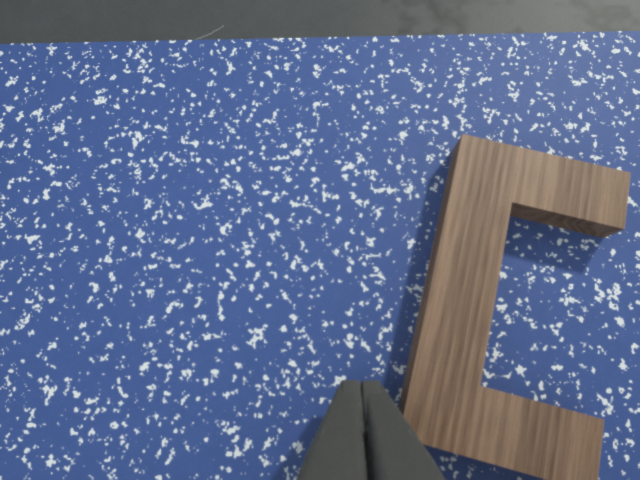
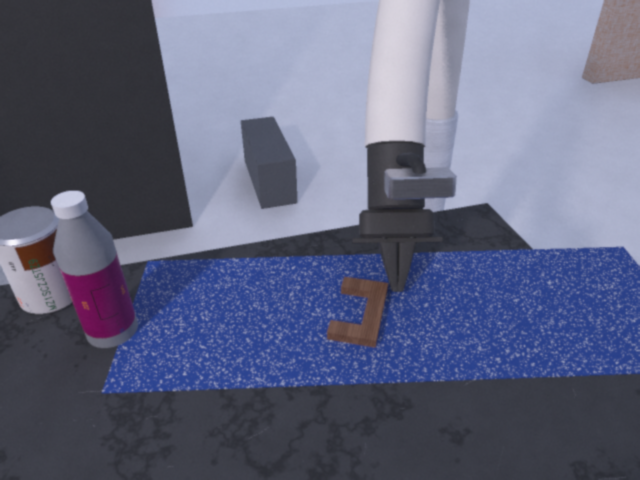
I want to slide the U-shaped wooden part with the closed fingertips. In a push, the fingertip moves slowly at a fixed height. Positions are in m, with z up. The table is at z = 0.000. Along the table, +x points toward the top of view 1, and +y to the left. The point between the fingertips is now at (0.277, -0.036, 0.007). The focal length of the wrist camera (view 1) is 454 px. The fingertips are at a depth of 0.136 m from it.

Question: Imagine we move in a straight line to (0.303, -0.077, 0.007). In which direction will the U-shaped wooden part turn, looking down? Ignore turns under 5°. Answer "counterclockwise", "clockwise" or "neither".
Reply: counterclockwise
